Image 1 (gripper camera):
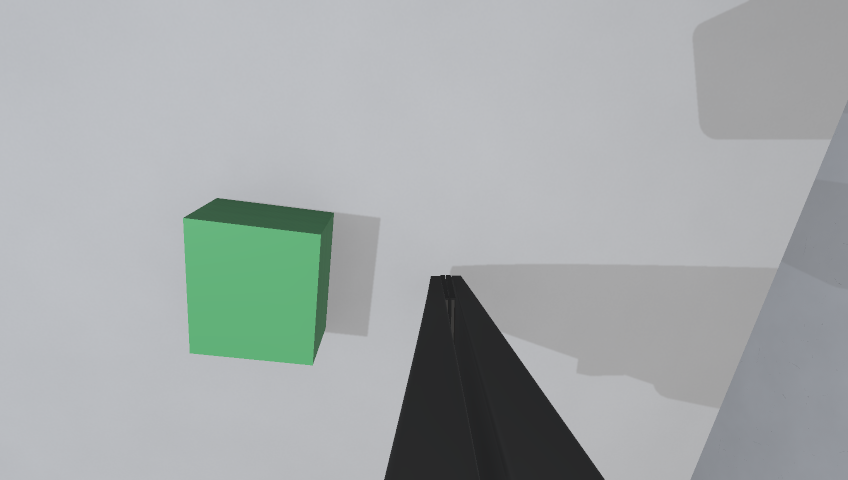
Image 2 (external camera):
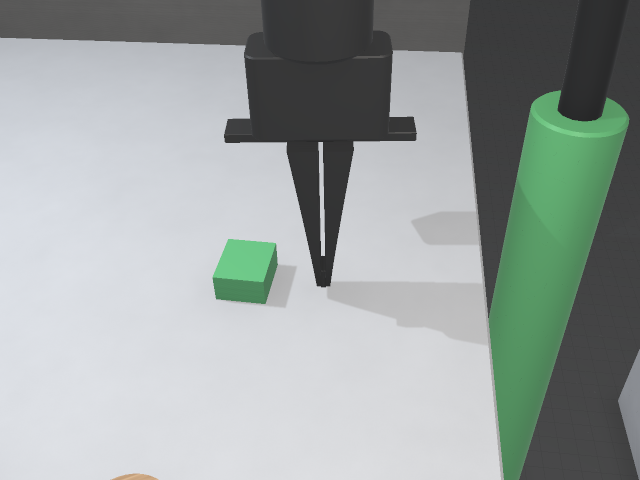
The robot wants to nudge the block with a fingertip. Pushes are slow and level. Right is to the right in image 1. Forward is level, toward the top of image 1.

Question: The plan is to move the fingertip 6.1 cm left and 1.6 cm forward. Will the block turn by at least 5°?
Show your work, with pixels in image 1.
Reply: The push goes from [445, 297] to [248, 255].
In image 1, it goes mostly left.
The center of mass is at [264, 280].
The push's line passes above the center of mass.
Pushing left, above the center of mass, turns it counterclockwise.
Answer: Yes.
